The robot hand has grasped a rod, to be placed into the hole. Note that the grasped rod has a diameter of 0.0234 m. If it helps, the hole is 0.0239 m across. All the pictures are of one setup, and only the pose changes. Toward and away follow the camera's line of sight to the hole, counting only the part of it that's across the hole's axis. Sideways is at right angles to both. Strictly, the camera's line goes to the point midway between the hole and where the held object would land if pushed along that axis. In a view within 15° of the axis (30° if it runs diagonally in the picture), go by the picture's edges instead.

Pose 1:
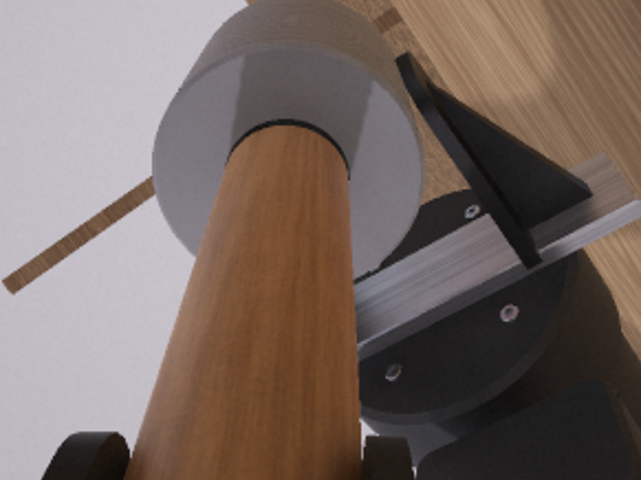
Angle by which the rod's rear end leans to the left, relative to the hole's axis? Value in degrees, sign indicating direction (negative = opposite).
0.0
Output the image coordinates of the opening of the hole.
[287, 177]
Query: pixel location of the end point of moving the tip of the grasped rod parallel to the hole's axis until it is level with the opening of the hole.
[287, 177]
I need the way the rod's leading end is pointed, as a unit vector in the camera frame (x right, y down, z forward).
[-0.01, -0.38, 0.93]

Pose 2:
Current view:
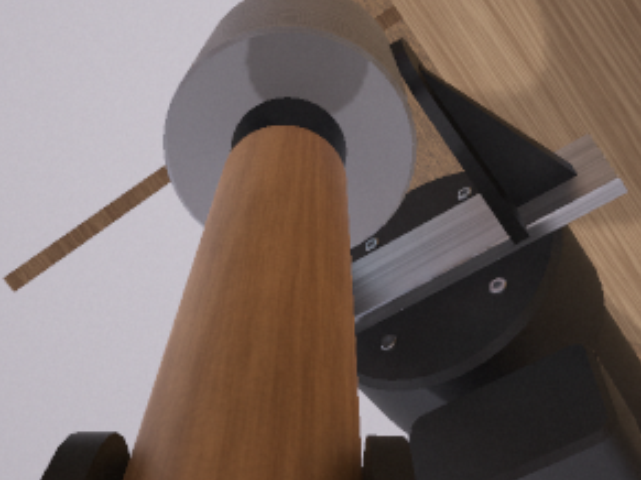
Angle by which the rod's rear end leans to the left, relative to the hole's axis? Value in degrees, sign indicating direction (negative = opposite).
-0.3
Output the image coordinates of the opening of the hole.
[288, 152]
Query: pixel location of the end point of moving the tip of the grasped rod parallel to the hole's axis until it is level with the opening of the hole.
[288, 153]
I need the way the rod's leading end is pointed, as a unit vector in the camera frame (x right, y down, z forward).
[-0.02, -0.38, 0.93]

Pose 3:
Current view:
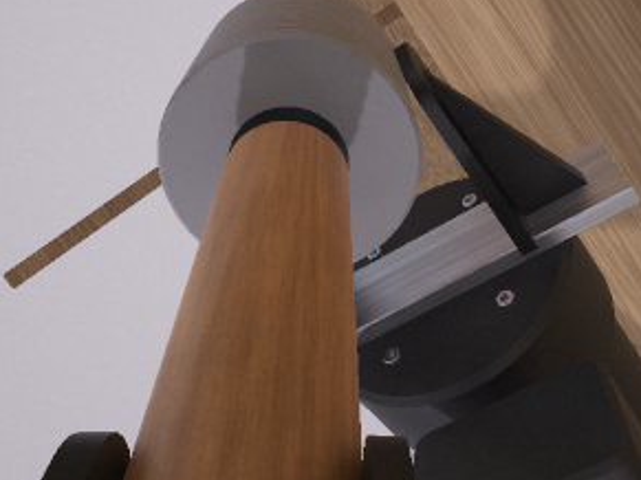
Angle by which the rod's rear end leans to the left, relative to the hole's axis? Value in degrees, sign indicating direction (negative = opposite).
0.0
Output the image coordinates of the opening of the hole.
[288, 164]
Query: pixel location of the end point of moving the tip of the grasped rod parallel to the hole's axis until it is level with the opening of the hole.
[288, 162]
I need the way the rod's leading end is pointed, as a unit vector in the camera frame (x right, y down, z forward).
[-0.01, -0.39, 0.92]

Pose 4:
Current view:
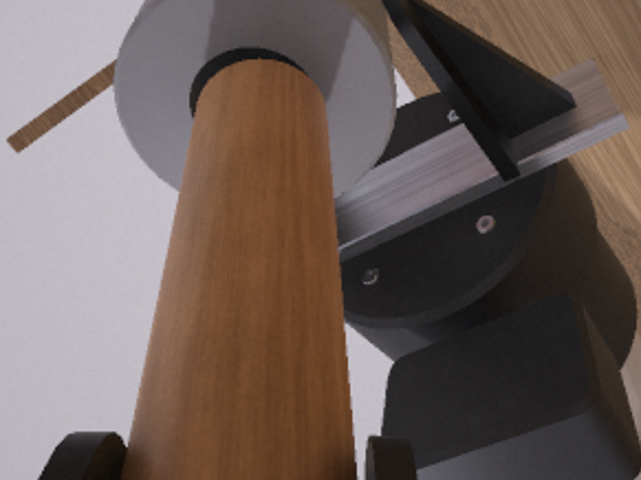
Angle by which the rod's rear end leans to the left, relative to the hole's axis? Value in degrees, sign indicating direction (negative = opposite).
-2.9
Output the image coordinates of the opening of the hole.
[254, 106]
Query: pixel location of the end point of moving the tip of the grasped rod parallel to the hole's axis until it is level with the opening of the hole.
[263, 103]
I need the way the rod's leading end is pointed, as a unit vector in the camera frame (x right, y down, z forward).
[-0.06, -0.55, 0.84]

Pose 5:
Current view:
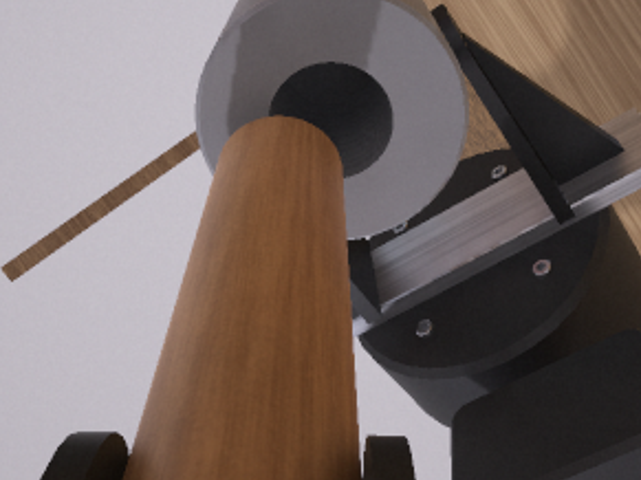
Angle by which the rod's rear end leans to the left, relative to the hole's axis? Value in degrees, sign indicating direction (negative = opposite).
-0.4
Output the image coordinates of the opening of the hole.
[331, 122]
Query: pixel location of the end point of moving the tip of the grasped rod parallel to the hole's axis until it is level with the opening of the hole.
[281, 160]
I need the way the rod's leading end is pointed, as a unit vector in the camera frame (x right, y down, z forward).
[-0.03, -0.40, 0.91]

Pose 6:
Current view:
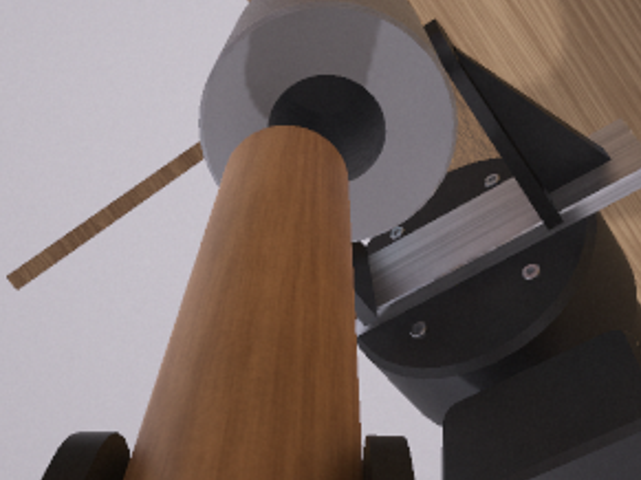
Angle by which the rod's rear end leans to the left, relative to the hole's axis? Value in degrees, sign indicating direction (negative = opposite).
0.0
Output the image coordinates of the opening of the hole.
[326, 131]
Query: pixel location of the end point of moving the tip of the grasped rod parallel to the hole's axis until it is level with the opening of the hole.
[290, 156]
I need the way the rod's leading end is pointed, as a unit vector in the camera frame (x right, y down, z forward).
[-0.01, -0.38, 0.93]

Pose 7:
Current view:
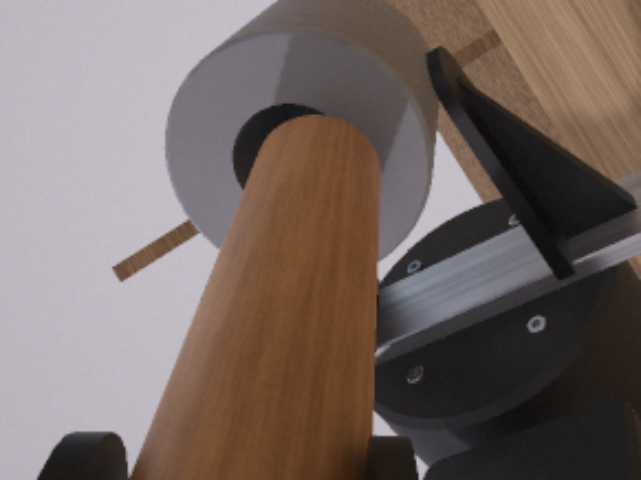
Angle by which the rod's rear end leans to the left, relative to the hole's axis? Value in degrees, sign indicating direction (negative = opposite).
-5.5
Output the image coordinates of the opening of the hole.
[293, 163]
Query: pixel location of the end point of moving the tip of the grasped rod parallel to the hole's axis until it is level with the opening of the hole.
[320, 166]
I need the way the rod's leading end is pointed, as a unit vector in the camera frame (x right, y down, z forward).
[0.06, -0.41, 0.91]

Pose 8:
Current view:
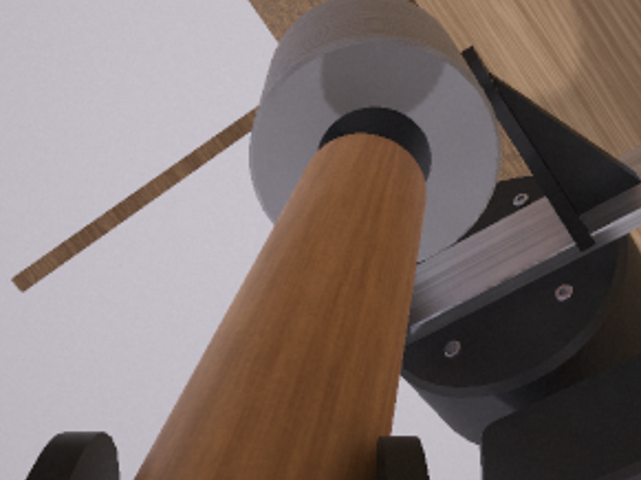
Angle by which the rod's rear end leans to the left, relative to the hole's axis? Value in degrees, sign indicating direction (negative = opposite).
9.8
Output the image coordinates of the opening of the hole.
[373, 161]
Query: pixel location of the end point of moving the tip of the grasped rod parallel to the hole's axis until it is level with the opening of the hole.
[362, 160]
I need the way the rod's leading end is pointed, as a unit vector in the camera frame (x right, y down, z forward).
[0.16, -0.36, 0.92]
